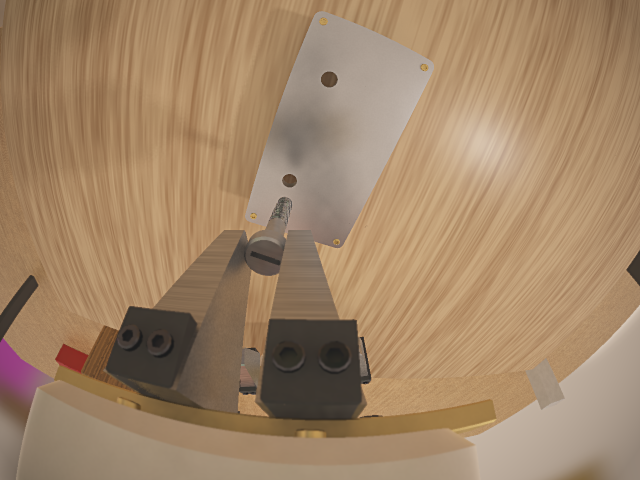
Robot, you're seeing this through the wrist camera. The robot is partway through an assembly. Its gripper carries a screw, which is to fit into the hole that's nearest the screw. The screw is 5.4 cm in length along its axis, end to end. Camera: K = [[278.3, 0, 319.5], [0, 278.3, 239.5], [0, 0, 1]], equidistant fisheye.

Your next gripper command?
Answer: Tilt the screw's rear end 3 deg to the right and 9 deg further from the camera, pivoting on its leading end. Then push it straight in.
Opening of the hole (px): (289, 180)
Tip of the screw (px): (284, 203)
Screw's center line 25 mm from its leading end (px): (277, 223)
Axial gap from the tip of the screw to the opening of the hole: 0.029 m
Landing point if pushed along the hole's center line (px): (289, 180)
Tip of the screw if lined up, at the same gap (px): (284, 203)
